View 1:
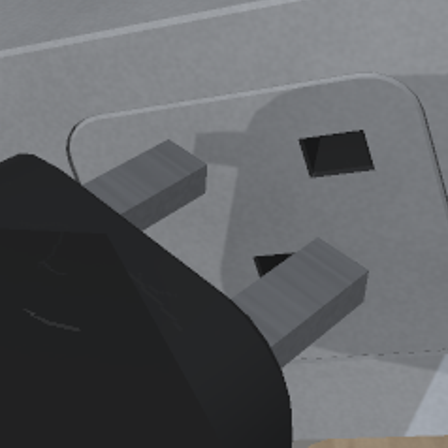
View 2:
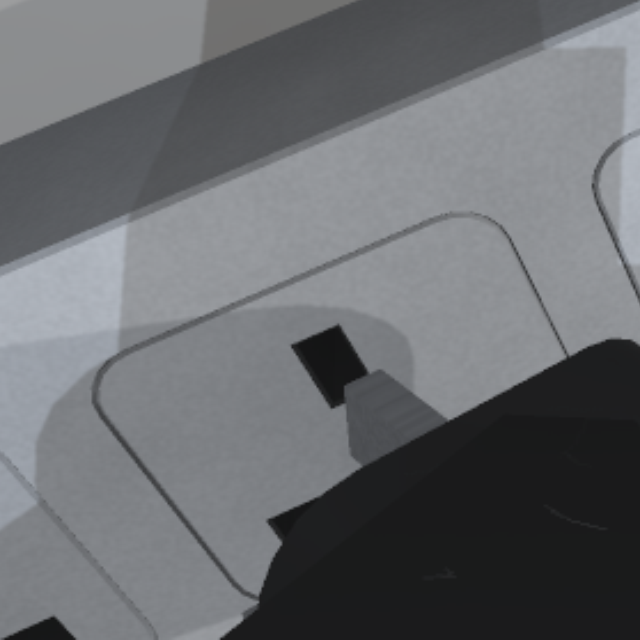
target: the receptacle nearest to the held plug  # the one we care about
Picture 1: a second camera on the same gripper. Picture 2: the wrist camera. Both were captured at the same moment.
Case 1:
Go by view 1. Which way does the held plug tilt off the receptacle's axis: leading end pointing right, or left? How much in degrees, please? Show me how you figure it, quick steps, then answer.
Leading end at [254, 279]
10 mm back along its center line: [191, 324]
If it were straight, that would be at [238, 343]
The difference has a component of 50.2 px left
At about 9.72 px/mm, that's 50.2 / 9.72 = 5.2 mm
Its rear end leans asin(5.2 / 10) = 31° that way, so its leading end points right
=> 31° right
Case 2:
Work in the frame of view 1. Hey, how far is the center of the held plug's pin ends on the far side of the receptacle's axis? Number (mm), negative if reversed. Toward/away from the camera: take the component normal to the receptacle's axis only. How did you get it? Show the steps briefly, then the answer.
View 1: leading end at [254, 279], receptacle at [266, 234]
View 2: leading end at [367, 472], receptacle at [367, 418]
Let g be the gap along the axis, d the offset away from view 1's camera, and s the offset to the right in view 1
s ≈ 0.0 mm
In view 1 it looks 5.1 mm out along the axis: 0.62 g + 0.79 d = 5.1
In view 2 it looks 5.2 mm out along the axis: 0.63 g - 0.78 d - 0.05 s = 5.2
Solving: g = 8.2 mm, d = 0.0 mm
=> 0.0
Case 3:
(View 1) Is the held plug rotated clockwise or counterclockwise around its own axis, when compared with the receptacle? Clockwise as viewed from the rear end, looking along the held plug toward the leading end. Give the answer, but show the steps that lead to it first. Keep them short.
Across its leading end, its midline runs from [167, 216] to [357, 354]
Matched to the receptacle, that would run from [171, 254] to [355, 310]
So it's rolled about 22° clockwise
=> Clockwise
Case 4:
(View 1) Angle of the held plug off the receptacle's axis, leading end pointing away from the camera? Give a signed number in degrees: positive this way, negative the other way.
-7
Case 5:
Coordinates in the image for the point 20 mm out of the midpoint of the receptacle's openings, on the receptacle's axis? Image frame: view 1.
[234, 355]
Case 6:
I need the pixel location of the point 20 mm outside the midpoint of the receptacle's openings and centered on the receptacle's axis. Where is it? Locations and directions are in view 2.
[369, 562]
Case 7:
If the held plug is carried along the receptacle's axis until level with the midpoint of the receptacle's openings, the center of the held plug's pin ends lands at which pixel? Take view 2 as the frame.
[366, 418]
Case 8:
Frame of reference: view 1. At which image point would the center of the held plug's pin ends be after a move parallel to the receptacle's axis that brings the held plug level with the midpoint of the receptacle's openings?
[266, 234]
